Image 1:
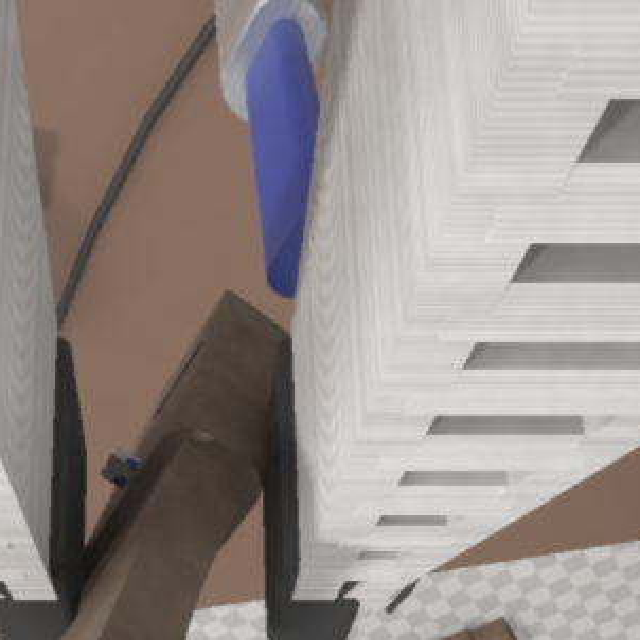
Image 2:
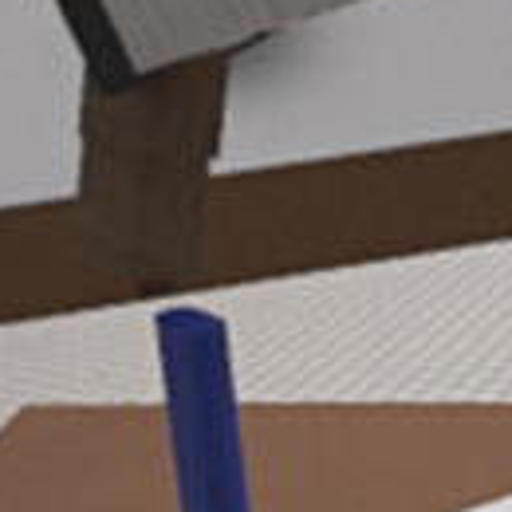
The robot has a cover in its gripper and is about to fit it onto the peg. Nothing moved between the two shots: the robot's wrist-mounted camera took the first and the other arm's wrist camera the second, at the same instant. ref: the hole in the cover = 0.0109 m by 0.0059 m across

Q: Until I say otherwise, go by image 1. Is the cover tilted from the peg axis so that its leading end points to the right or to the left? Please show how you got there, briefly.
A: Leading end at x=228, y=370
30 mm back along its center line: x=170, y=511
If it were straight, that would be at x=239, y=556
The difference has a component of 60.6 px to the left
At about 11.17 px/mm, that's 60.6 / 11.17 = 5.4 mm
Its tail end leans asin(5.4 / 30) = 10° that way, so its leading end points to the right
Final answer: Right

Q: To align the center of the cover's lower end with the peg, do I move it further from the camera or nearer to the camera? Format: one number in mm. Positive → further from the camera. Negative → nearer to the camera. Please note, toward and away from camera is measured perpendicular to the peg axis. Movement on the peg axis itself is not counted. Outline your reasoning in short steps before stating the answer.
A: Image 1: leading end at x=228, y=370, peg at x=305, y=252
Image 2: leading end at x=133, y=264, peg at x=189, y=318
Let g be the gap along the axis, d the offset away from image 1's camera, and s the offset to the right in image 1
s ≈ -9.3 mm
In image 1 it looks 9.3 mm out along the axis: 0.45 g + 0.89 d + 0.08 s = 9.3
In image 2 it looks 7.1 mm out along the axis: 0.94 g + 0.12 d - 0.31 s = 7.1
Solving: g = 3.3 mm, d = 9.6 mm
Final answer: -9.6

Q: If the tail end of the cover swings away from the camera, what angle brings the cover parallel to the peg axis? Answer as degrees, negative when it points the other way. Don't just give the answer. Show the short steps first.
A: Leading end at x=228, y=370
30 mm back along its center line: x=170, y=511
If it were straight, that would be at x=239, y=556
The difference has a component of 47.3 px nearer to the camera
At about 8.77 px/mm, that's 47.3 / 8.77 = 5.4 mm
Its tail end leans asin(5.4 / 30) = 10° that way, so its leading end points further from the camera
Final answer: 10

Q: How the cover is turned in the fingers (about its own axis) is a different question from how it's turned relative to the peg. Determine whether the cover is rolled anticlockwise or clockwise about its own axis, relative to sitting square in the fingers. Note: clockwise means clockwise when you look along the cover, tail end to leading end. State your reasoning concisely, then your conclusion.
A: Across its leading end, its midline runs from x=190, y=344 to x=264, y=396
Square in the fingers, that would run from x=184, y=367 to x=272, y=374
So it's rolled about 31° clockwise
Final answer: Clockwise
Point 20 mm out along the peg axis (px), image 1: x=323, y=362
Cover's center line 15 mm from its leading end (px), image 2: x=146, y=136
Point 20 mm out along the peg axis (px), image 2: x=165, y=135
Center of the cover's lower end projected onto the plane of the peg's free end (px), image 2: x=136, y=290
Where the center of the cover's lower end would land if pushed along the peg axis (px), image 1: x=227, y=354

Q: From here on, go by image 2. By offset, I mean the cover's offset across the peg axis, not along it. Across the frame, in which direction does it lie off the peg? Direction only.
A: left

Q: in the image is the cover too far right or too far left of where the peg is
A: too far left
